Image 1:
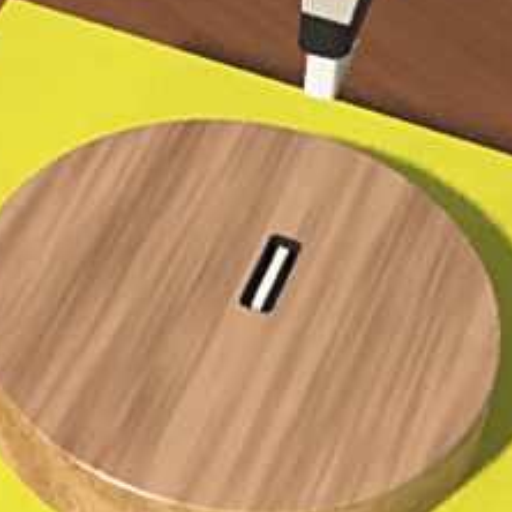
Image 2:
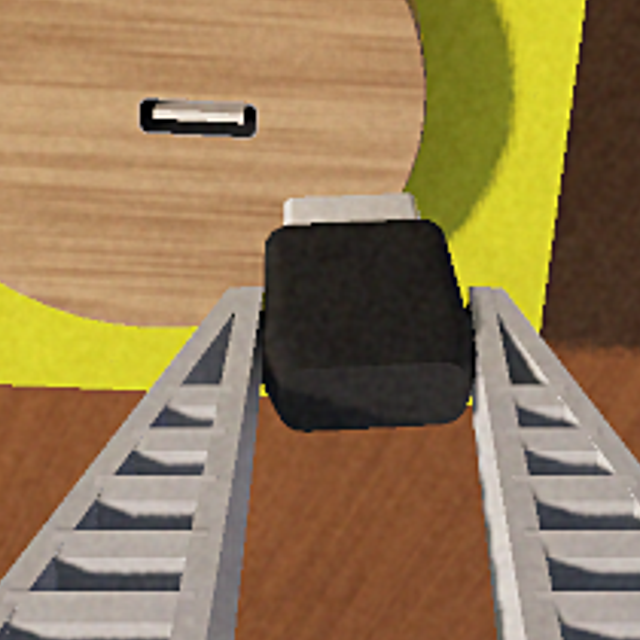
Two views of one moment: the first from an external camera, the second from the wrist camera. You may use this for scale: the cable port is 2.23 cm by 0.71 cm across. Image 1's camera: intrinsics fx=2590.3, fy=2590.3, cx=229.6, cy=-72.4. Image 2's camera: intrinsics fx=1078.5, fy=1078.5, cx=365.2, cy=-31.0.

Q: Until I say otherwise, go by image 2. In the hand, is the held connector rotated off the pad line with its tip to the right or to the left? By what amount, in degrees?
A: 4.3° left
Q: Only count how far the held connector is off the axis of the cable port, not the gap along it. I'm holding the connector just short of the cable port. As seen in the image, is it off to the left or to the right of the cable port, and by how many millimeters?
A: To the right, 29.4 mm
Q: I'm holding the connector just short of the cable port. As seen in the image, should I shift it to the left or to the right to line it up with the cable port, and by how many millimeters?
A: To the left, 29.4 mm
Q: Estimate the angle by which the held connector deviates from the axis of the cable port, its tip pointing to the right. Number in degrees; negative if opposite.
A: -3.6
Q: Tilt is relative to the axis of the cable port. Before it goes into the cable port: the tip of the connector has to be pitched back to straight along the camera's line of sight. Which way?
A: Toward the lens
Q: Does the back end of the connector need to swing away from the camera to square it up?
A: Yes
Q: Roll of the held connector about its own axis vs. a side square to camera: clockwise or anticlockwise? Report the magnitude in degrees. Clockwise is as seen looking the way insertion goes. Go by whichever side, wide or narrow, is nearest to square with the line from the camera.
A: 6.0° clockwise
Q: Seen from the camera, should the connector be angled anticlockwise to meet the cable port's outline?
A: No
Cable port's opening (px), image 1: (271, 273)
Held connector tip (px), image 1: (330, 68)
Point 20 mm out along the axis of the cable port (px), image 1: (283, 203)
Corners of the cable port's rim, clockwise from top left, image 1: (272, 232), (304, 243), (270, 315), (236, 304)
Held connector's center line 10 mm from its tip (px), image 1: (334, 29)
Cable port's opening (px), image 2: (198, 118)
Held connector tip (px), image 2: (350, 211)
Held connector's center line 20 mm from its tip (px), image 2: (359, 279)
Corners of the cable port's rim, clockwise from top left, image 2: (139, 98), (256, 104), (255, 137), (140, 131)
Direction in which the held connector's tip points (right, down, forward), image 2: [-0.08, -0.28, 0.96]
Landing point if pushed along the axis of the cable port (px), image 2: (352, 121)
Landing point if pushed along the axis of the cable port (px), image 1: (310, 179)
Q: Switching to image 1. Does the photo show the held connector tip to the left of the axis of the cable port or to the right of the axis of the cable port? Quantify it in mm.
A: 4.8 mm right
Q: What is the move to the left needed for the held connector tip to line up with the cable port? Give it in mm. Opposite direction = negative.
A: +4.8
